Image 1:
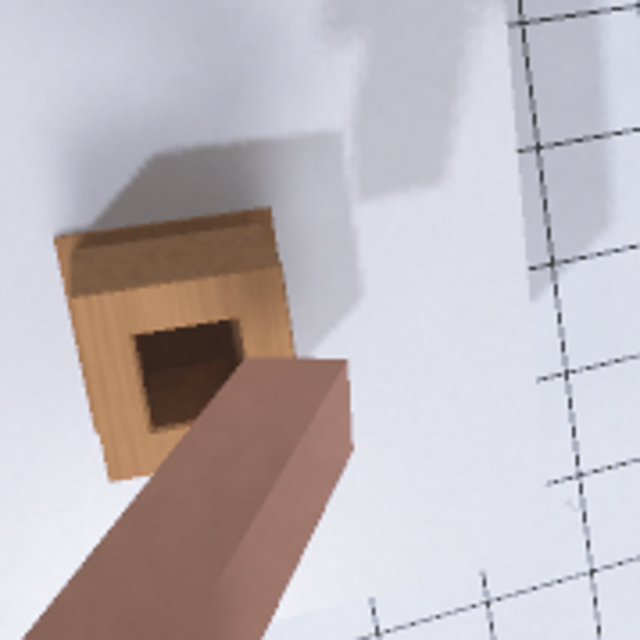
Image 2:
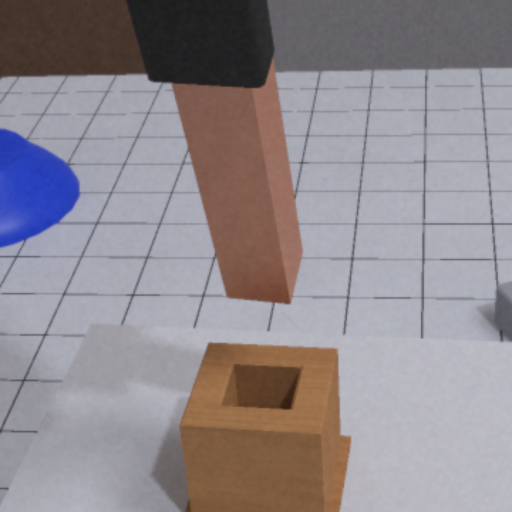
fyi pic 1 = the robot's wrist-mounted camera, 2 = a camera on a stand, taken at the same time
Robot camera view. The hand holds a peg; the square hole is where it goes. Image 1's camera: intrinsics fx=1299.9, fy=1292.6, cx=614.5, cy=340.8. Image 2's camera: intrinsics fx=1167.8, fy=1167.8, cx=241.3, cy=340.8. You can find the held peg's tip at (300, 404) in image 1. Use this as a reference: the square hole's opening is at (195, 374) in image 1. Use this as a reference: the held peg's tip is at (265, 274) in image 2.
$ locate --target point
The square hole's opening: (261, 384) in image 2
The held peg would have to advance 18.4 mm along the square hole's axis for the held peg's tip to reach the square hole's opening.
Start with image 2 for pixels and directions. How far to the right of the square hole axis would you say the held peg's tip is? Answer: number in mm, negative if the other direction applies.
+2.5
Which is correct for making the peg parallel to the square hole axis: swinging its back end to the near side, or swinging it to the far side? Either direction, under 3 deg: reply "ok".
far side
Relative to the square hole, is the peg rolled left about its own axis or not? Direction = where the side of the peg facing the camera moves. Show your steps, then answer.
Across its tip, its midline runs from (233, 271) to (297, 277)
Matched to the square hole, that would run from (233, 273) to (297, 275)
So it's rolled about 4° left
=> yes
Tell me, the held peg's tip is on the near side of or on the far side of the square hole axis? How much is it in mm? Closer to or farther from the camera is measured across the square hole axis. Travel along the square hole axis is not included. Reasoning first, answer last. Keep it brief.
Image 2: tip at (265, 274), square hole at (261, 384)
Image 1: tip at (300, 404), square hole at (195, 374)
Let g be the gap along the axis, d the offset away from image 2's camera, and s the offset to the right in image 2
s ≈ 2.5 mm
In image 2 it looks 21.4 mm out along the axis: 0.79 g + 0.61 d = 21.4
In image 1 it looks 11.5 mm across the axis (right is positive): 0.99 d + 0.16 s = 11.5
Solving: g = 18.4 mm, d = 11.2 mm
=> far side, 11.2 mm
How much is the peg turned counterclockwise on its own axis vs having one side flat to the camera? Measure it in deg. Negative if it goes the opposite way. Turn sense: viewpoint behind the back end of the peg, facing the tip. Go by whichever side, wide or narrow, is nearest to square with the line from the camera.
-21
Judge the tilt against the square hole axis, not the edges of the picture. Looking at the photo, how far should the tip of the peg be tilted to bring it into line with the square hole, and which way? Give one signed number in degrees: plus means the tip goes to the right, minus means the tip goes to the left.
-4°
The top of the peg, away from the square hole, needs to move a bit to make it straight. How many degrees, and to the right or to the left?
4° to the right
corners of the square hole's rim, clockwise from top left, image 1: (133, 336), (239, 318), (254, 410), (152, 430)
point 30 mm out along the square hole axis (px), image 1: (215, 456)
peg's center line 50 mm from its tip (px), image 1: (167, 617)
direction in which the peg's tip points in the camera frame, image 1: [0.01, -0.34, 0.94]
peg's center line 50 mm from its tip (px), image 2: (228, 93)
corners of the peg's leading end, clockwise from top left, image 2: (240, 245), (303, 251), (290, 304), (226, 297)
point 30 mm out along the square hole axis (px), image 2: (250, 254)
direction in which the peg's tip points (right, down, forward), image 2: [0.14, 0.53, 0.83]
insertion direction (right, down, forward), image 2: [0.07, 0.81, 0.58]
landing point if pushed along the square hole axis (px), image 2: (270, 350)
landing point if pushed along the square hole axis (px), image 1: (281, 359)
